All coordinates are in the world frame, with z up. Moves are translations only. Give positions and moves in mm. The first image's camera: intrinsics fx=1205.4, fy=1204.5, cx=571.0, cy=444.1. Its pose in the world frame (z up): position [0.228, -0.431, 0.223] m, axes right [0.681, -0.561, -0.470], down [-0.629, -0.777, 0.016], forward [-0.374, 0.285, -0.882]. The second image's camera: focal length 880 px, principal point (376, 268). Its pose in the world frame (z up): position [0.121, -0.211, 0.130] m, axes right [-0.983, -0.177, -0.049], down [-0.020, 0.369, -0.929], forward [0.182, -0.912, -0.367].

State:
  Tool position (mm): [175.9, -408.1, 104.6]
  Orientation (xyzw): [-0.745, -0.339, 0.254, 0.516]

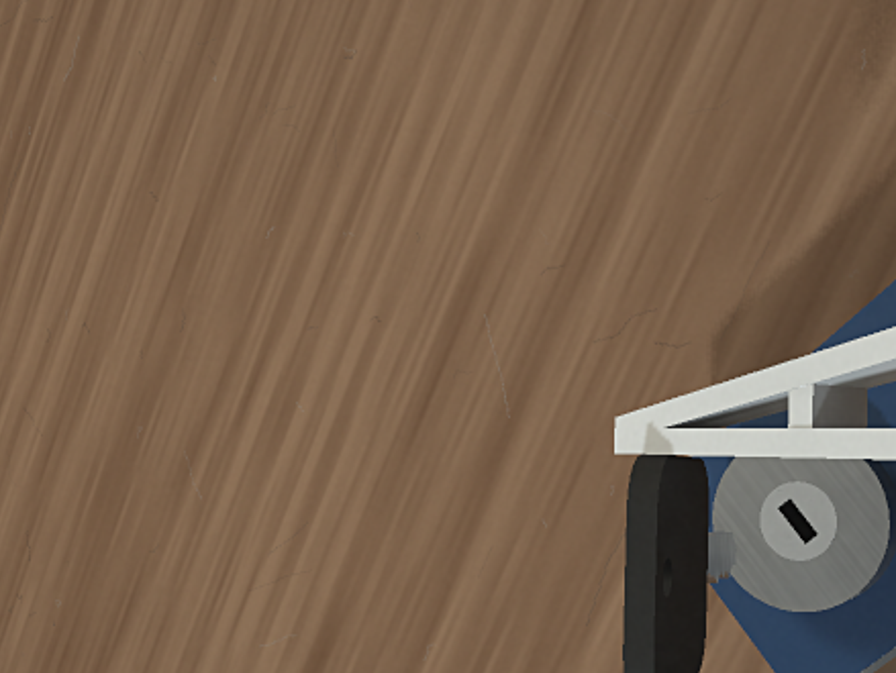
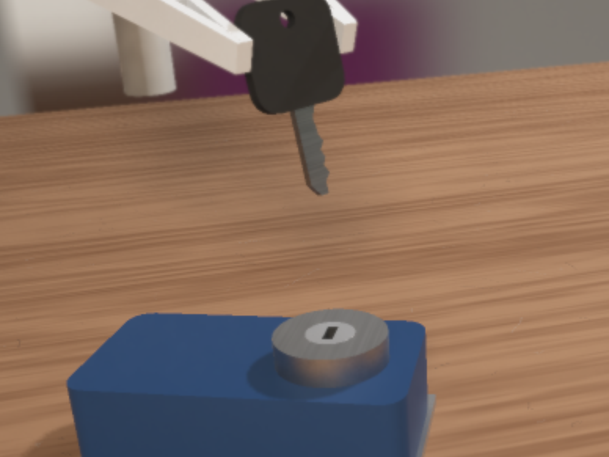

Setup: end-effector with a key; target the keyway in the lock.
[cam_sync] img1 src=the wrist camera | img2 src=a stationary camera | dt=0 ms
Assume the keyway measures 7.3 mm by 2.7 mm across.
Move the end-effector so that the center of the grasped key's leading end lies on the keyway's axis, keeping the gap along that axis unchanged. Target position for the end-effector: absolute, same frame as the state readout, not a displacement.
[176.0, -405.5, 104.6]
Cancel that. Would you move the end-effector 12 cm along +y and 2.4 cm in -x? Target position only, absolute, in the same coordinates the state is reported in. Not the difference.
[151.9, -288.1, 104.6]
